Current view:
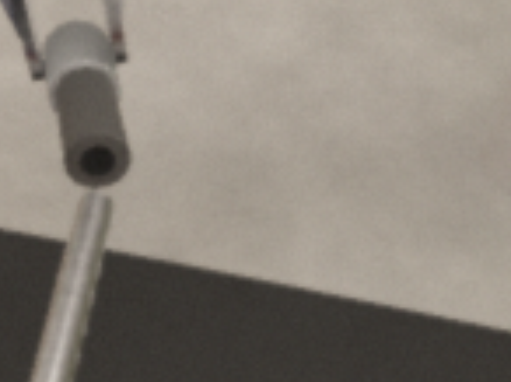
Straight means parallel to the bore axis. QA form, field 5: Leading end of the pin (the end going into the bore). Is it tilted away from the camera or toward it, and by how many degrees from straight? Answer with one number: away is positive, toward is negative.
-10°
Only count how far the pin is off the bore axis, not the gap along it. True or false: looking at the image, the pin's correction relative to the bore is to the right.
True
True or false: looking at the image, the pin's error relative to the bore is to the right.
False
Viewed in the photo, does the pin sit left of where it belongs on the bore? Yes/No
Yes
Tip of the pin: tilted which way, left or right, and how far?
18° to the right
